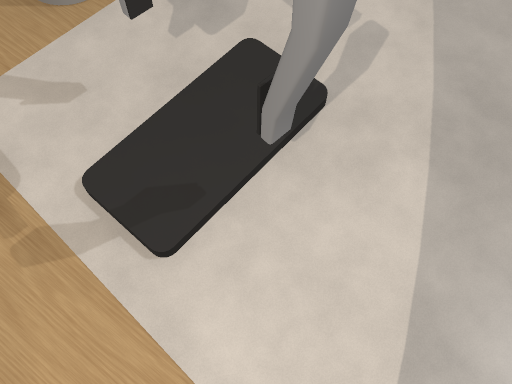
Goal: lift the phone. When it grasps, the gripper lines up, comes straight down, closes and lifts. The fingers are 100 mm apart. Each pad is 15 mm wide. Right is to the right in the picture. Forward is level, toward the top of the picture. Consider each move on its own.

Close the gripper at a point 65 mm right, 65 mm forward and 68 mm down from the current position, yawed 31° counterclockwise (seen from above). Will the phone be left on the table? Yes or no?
Yes

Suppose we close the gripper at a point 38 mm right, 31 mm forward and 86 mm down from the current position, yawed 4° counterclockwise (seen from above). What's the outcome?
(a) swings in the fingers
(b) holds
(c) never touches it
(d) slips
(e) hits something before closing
e

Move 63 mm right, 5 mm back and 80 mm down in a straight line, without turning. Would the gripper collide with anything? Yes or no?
Yes

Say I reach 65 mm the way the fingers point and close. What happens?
It's held firmly, and lifts cleanly.

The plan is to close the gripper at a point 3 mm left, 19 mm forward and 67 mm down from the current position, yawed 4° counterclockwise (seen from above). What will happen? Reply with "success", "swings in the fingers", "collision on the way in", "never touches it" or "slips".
collision on the way in

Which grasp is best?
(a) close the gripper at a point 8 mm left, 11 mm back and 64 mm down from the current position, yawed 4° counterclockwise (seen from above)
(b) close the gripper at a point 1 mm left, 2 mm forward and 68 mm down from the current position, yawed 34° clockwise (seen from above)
(a)

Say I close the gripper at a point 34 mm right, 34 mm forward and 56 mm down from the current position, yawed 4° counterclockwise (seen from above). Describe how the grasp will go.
The fingers miss it, and close on air.

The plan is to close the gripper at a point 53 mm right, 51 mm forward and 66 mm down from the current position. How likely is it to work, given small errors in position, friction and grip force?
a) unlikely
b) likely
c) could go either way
c
